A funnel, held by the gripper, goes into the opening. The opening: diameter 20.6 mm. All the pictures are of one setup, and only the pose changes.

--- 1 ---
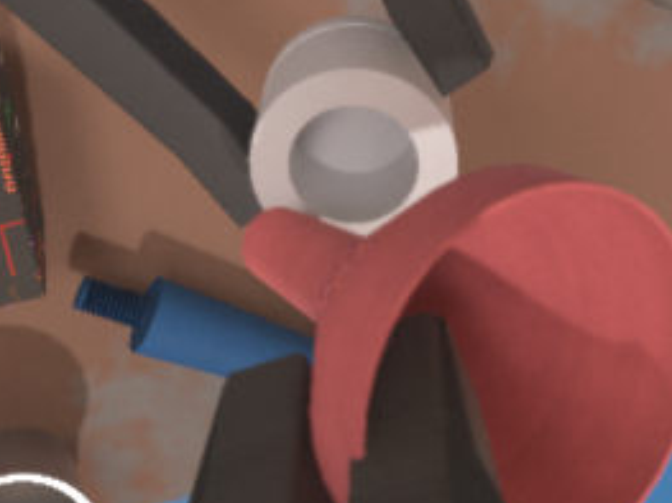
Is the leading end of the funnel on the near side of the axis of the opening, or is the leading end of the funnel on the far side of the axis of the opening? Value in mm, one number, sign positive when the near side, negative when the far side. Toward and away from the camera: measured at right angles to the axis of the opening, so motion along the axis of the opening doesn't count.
-13.0
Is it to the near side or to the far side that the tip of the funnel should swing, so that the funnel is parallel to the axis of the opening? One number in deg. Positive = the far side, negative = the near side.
-15
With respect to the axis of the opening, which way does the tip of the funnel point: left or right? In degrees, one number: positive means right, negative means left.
-30
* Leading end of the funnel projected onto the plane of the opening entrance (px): (277, 231)

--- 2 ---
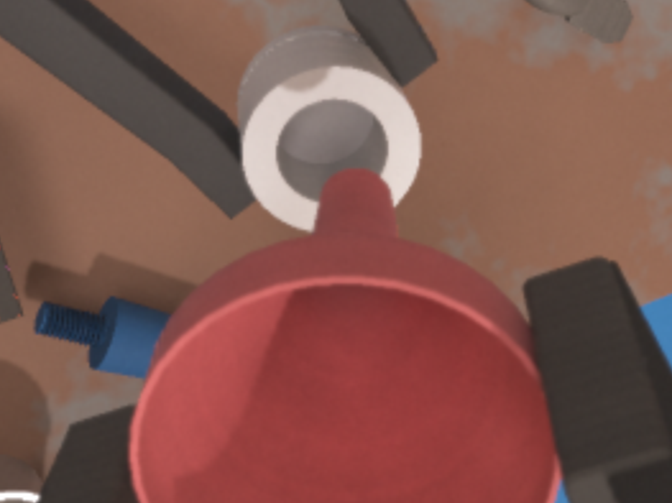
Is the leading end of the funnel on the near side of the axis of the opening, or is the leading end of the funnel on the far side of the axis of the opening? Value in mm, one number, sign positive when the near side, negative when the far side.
1.2
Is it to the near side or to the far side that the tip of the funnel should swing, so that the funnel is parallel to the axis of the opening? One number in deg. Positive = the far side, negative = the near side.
0
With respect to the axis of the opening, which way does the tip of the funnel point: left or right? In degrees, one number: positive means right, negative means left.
8
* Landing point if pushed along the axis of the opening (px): (339, 143)

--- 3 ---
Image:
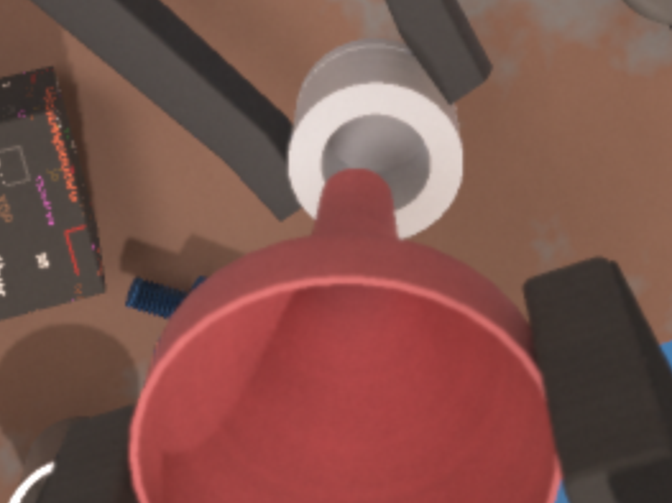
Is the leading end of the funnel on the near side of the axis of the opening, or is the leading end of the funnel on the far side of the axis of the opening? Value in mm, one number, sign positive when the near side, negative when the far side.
6.6
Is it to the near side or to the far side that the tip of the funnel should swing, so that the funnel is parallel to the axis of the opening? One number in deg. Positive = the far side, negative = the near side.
1
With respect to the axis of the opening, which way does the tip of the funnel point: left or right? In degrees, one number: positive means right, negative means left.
0
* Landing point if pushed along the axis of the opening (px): (358, 132)

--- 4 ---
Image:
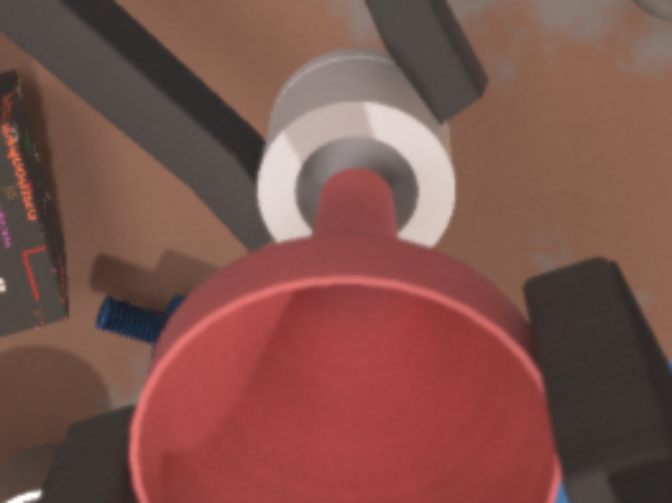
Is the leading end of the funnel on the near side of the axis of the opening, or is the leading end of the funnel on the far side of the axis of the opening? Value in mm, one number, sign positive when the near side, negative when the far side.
0.0
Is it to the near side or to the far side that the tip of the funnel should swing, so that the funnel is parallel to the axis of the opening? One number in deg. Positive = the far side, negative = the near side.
0
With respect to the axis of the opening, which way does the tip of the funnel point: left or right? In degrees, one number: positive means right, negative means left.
0
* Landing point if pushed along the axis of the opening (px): (356, 192)

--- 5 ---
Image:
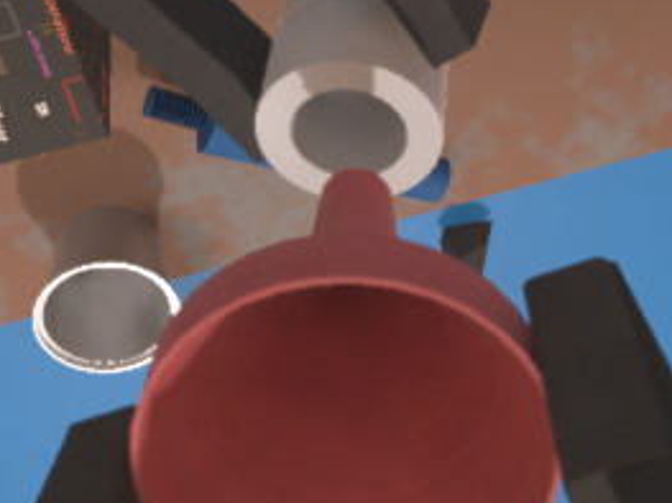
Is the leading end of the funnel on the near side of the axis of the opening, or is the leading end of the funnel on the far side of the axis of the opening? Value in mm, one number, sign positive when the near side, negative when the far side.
0.8
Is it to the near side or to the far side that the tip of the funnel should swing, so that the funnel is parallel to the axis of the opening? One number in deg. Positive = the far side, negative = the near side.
-19
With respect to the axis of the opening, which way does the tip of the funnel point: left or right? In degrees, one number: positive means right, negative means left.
-2
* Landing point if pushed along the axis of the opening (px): (365, 133)

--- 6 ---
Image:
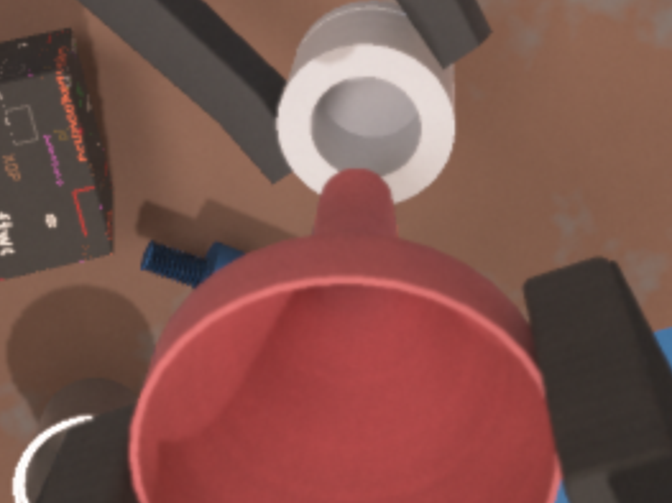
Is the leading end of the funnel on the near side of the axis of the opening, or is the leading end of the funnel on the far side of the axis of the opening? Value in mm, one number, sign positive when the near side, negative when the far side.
-0.3
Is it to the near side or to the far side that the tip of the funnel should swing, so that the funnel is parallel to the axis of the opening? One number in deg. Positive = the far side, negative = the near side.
-1
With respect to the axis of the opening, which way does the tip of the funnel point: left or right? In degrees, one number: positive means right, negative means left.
-3
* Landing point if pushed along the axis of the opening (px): (367, 130)

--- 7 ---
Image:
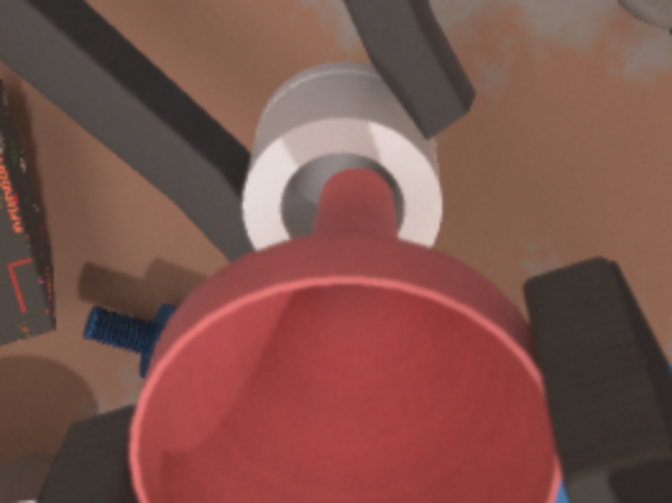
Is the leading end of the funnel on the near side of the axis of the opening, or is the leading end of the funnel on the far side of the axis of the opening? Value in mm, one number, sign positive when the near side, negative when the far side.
1.9
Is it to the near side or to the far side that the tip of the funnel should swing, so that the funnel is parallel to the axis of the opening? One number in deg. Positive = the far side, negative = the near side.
0
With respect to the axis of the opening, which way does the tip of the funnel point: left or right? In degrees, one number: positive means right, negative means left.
0
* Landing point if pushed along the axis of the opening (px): (356, 199)

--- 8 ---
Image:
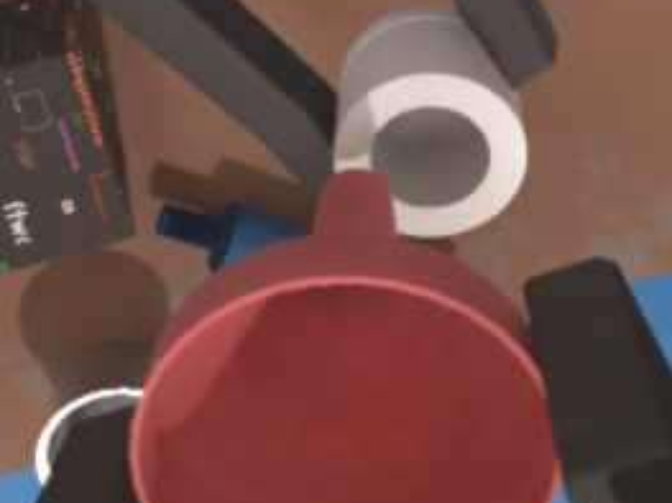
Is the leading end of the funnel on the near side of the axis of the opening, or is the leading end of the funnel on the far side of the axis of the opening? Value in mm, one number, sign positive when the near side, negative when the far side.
-2.0
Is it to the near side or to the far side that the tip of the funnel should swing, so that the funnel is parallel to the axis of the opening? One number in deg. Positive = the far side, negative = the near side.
-8
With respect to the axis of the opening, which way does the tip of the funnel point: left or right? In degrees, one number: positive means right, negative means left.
-1
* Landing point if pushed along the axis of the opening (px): (358, 167)
